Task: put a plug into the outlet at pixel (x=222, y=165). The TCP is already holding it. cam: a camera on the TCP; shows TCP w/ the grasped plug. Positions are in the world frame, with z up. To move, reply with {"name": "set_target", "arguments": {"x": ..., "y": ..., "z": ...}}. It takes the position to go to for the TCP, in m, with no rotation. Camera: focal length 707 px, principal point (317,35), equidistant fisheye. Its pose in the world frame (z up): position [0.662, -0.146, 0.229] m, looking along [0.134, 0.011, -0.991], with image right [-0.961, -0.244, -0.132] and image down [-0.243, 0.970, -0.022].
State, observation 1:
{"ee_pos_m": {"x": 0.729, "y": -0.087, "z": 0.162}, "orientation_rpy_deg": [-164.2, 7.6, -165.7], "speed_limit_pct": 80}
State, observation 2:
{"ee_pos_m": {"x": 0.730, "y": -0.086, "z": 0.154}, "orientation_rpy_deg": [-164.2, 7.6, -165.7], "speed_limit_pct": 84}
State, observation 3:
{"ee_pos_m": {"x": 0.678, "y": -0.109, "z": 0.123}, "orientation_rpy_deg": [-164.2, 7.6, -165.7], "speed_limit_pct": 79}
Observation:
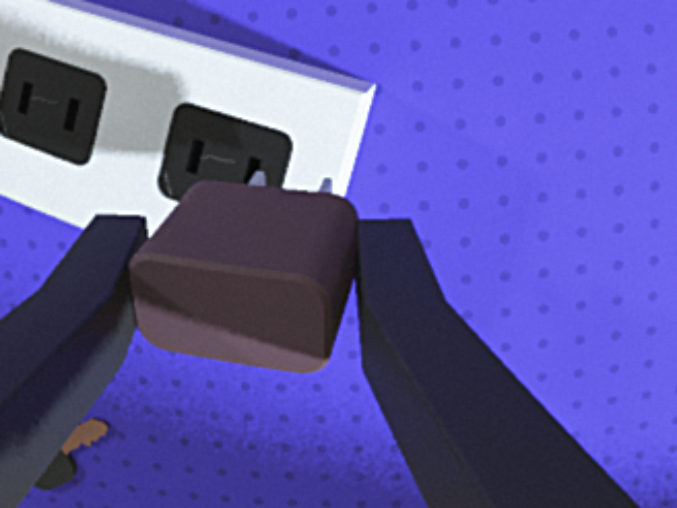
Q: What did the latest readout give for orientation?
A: [-164.2, 7.6, -165.7]
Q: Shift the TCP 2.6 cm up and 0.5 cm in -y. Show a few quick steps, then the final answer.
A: Now at {"x": 0.678, "y": -0.109, "z": 0.123}
Move by {"x": 0.000, "y": -0.005, "z": 0.026}
x: 0.678 + 0.000 = 0.678
y: -0.109 - 0.005 = -0.114
z: 0.123 + 0.026 = 0.149
Answer: {"name": "set_target", "arguments": {"x": 0.678, "y": -0.114, "z": 0.149}}
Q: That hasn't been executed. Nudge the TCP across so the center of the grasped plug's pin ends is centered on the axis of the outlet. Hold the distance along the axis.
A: {"name": "set_target", "arguments": {"x": 0.696, "y": -0.106, "z": 0.123}}
